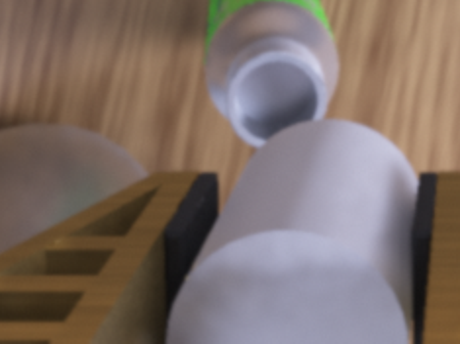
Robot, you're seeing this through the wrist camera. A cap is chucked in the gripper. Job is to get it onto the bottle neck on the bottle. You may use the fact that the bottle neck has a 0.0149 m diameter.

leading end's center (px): (328, 209)
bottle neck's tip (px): (276, 101)
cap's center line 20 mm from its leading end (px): (304, 288)
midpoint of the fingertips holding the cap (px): (320, 236)

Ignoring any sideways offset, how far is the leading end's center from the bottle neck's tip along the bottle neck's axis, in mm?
Hard to tell from nearly end-on: about 49 to 70 mm. A look from the side would help.
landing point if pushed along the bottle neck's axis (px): (303, 92)

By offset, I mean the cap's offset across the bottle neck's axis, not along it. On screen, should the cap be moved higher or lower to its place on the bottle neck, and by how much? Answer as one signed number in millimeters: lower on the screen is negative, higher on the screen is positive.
-1.2 mm

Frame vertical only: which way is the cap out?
Toward the top

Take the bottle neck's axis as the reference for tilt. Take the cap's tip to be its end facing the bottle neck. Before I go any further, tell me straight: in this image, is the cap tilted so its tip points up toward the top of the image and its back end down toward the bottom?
Yes

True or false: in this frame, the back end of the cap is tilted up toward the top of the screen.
False

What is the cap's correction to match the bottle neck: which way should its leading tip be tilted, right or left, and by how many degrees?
Left, 11 degrees
